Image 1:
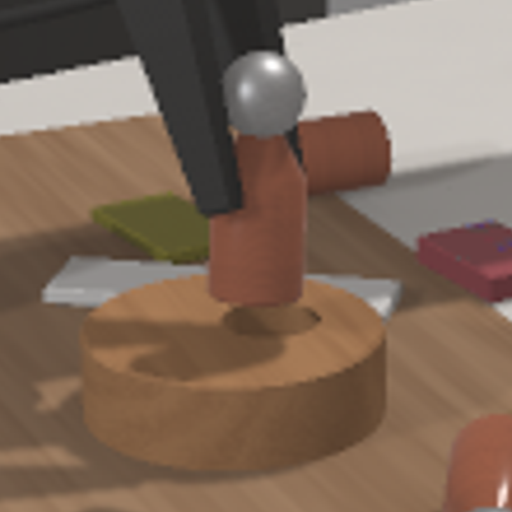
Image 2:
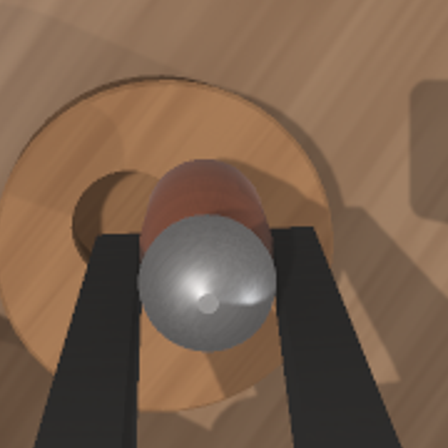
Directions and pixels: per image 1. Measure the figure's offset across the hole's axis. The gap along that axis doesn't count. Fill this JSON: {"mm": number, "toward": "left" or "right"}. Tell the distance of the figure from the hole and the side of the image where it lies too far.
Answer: {"mm": 3.4, "toward": "left"}
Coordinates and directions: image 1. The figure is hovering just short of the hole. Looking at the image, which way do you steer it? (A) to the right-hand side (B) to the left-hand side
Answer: A
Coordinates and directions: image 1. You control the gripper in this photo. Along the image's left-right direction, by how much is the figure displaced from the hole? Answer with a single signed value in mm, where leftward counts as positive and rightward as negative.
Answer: +3.4 mm
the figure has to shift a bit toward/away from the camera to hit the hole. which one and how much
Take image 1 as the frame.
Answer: away, 13.5 mm
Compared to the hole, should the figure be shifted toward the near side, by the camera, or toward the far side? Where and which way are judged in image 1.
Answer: Toward the far side, 13.5 mm.
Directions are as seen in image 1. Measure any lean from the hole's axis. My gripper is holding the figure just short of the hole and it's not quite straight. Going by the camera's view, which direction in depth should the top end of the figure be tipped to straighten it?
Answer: Toward the camera
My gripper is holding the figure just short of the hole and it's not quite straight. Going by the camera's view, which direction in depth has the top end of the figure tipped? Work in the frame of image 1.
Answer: Away from the camera
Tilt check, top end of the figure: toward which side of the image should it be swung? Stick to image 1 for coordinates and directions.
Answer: Left
